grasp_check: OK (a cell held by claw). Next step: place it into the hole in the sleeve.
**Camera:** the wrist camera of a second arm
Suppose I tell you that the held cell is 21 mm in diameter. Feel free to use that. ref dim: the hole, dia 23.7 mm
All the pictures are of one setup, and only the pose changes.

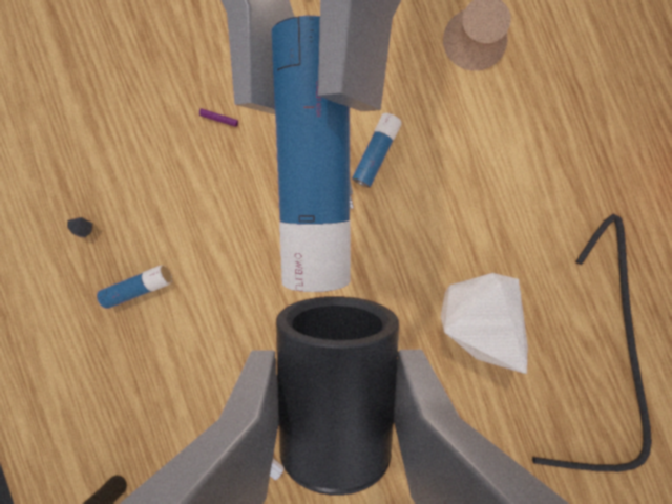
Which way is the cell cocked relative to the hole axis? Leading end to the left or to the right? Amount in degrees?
1° right
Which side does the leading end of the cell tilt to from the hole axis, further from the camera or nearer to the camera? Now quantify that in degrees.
2° nearer
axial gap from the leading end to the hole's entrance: 0.0033 m

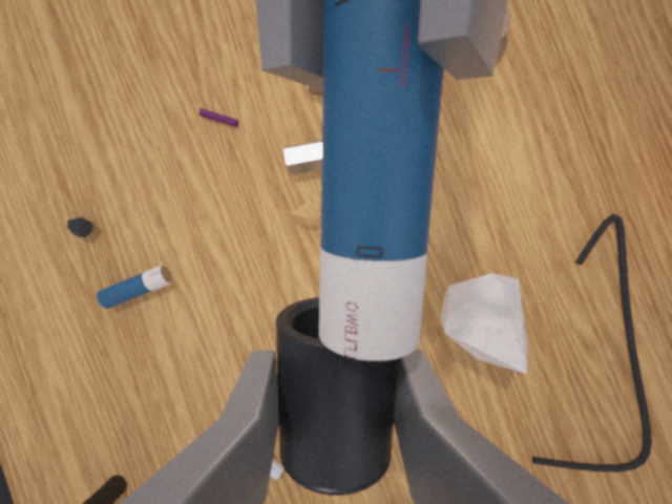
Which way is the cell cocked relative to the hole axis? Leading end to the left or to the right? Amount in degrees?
1° left
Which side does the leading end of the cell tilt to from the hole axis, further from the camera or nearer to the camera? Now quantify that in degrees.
1° further
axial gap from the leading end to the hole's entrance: 0.0033 m

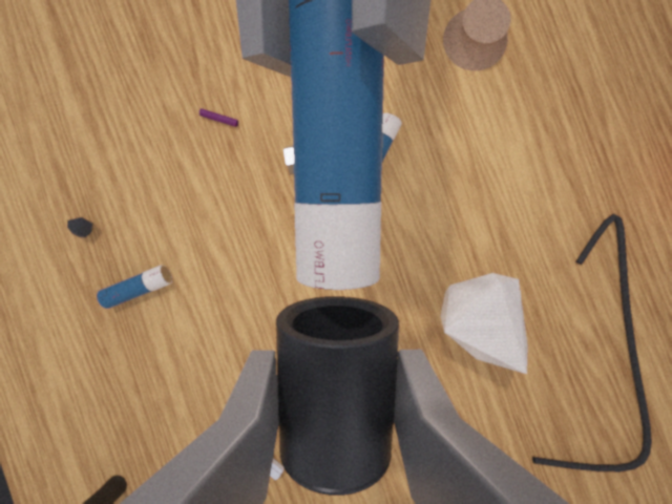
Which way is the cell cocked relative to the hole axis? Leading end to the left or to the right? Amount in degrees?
1° right
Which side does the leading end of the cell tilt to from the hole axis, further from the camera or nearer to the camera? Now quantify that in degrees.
2° nearer
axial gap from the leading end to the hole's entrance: 0.0105 m

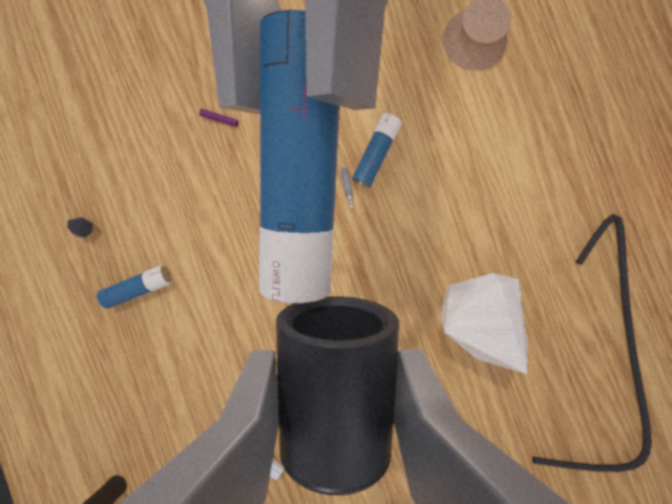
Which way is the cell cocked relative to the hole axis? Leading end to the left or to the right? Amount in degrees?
2° left
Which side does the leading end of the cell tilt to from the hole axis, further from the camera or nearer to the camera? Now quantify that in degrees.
0°
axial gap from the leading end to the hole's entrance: 0.0022 m

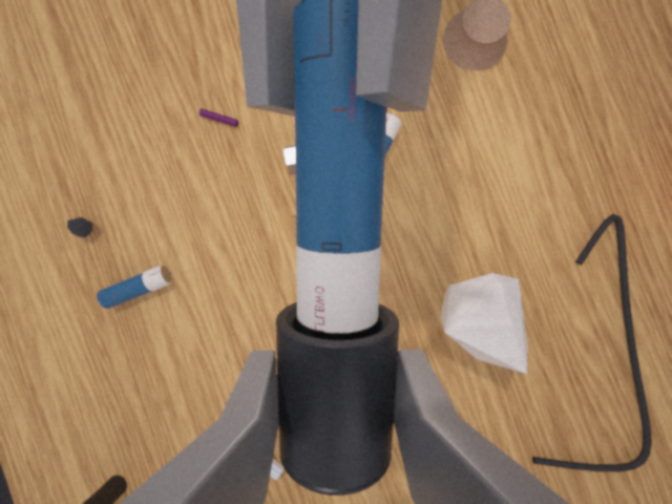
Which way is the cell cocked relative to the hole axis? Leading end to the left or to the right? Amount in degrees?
0°
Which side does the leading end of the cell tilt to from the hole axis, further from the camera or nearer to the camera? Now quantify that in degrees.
0°
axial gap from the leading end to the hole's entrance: 0.0002 m

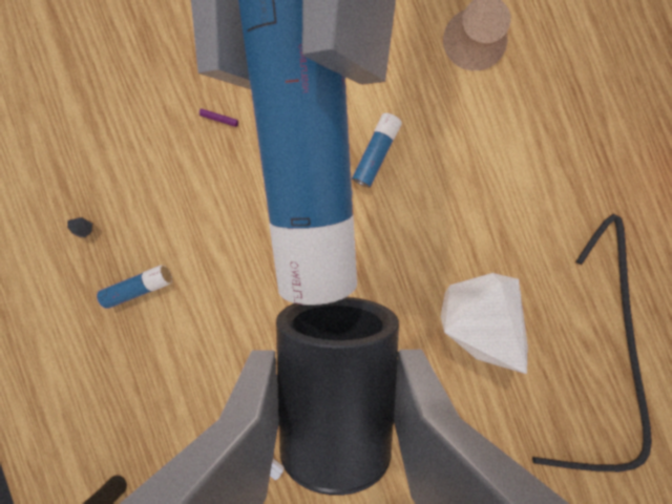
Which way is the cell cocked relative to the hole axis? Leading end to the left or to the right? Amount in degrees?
5° right
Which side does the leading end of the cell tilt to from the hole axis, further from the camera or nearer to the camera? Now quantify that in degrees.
6° further
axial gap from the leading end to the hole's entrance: 0.0068 m

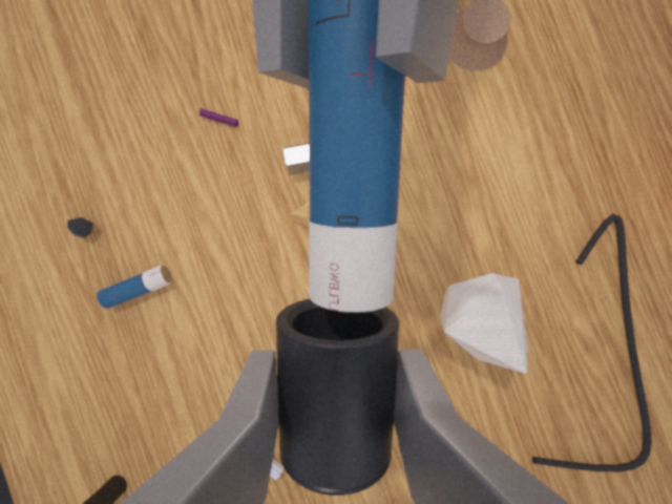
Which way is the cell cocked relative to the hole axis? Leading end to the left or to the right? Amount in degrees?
0°
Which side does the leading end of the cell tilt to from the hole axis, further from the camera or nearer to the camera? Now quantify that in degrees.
0°
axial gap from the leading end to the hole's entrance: 0.0063 m

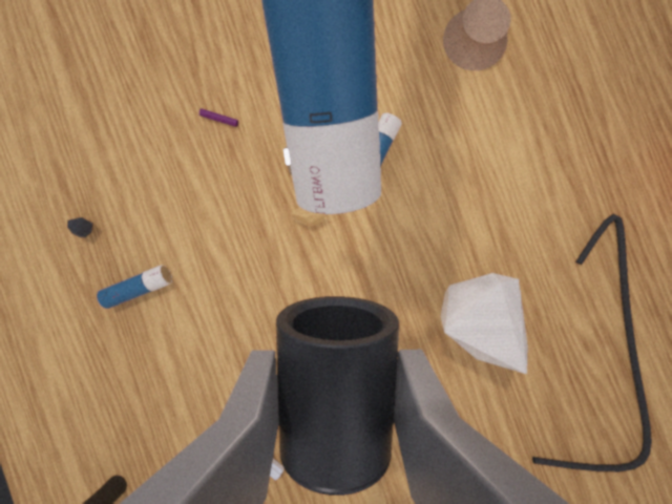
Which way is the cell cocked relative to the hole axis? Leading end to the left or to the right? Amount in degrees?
7° right
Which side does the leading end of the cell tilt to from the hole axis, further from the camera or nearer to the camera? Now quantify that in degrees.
19° further
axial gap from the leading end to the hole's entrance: 0.0311 m
